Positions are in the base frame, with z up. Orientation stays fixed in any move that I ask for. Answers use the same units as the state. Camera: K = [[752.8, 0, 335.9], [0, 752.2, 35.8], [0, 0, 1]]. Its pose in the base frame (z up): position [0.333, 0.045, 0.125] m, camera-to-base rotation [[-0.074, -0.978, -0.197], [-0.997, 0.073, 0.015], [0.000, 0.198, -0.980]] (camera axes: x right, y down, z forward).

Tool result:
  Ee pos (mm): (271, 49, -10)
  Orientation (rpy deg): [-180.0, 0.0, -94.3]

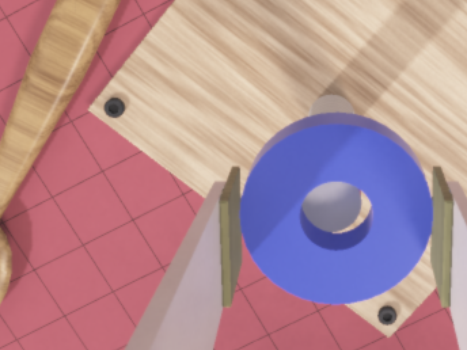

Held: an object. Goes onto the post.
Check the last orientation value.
[-180.0, 0.0, -94.3]
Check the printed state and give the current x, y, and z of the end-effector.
(271, 49, -10)
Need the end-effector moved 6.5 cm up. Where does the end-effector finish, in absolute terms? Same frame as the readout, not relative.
(271, 49, 55)
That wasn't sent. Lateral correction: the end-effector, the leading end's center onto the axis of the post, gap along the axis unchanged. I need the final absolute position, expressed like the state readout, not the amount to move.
(270, 50, -10)
